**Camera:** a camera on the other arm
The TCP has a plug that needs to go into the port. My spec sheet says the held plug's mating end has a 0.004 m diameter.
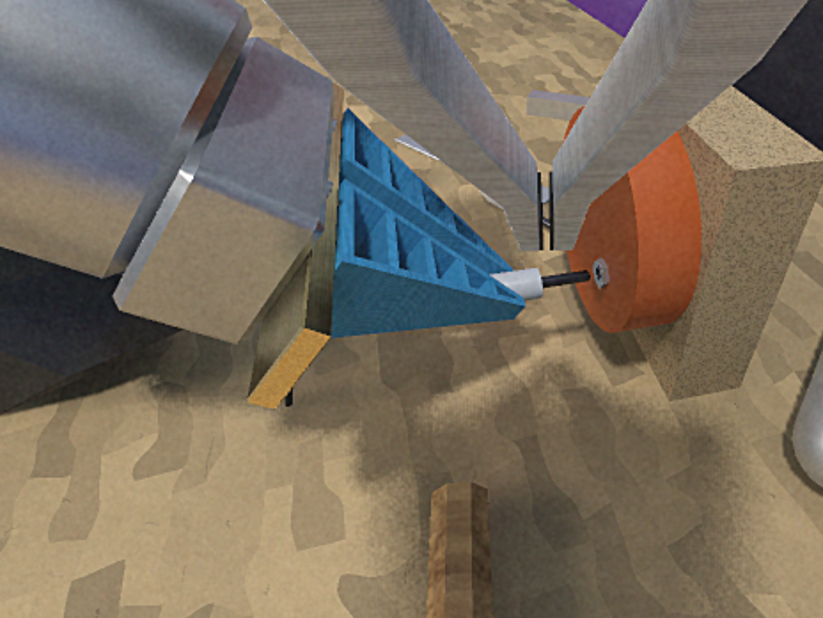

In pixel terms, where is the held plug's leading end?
(589, 275)
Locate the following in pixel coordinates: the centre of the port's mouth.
(598, 274)
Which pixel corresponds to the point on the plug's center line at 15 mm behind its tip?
(547, 281)
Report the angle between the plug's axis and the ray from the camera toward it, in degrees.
72 degrees
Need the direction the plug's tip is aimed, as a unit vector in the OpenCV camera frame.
[0.97, -0.13, 0.19]
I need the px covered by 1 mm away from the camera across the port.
0.9
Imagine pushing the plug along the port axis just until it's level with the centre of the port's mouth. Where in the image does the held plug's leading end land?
(598, 274)
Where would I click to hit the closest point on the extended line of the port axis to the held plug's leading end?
(588, 275)
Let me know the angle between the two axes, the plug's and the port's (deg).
0 degrees
